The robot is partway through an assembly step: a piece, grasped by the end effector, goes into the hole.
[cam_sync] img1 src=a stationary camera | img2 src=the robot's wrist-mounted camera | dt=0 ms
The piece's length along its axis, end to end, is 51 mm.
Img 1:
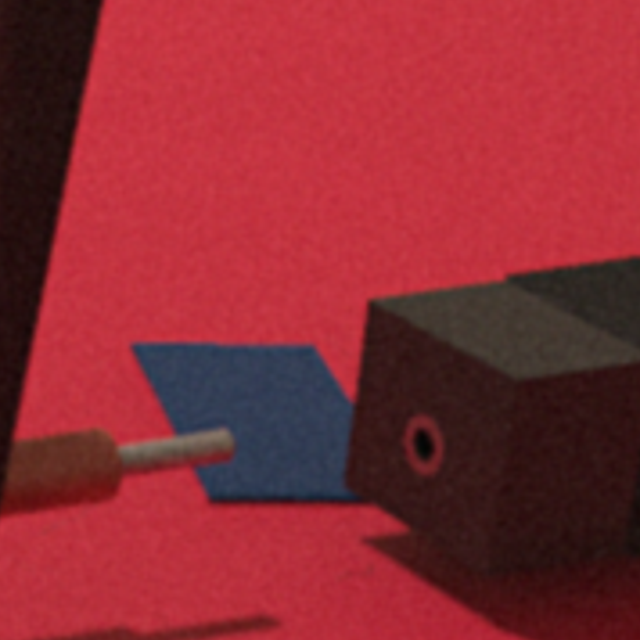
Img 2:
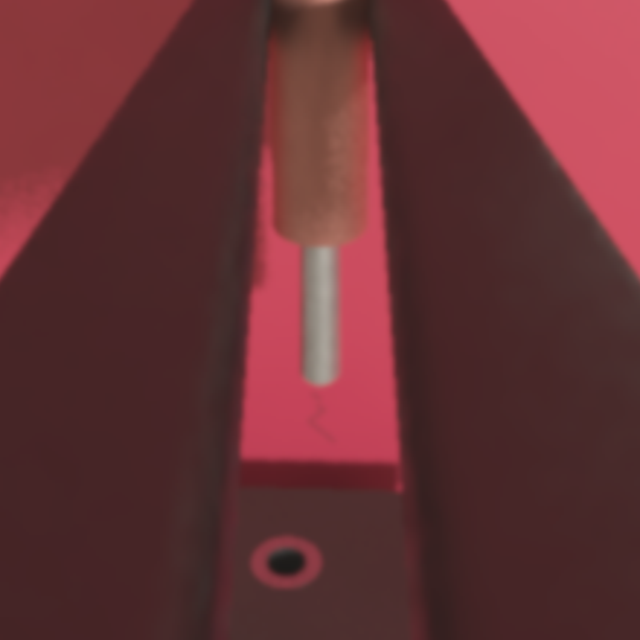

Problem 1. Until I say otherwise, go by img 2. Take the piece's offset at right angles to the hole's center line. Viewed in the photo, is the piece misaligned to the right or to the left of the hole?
Right
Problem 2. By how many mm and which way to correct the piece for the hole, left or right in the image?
4 mm left
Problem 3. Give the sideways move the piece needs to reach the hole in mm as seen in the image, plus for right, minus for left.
-4 mm
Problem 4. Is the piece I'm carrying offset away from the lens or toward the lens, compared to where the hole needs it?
It's offset toward the lens.
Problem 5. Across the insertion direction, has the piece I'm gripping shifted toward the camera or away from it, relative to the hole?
It has shifted toward the camera.
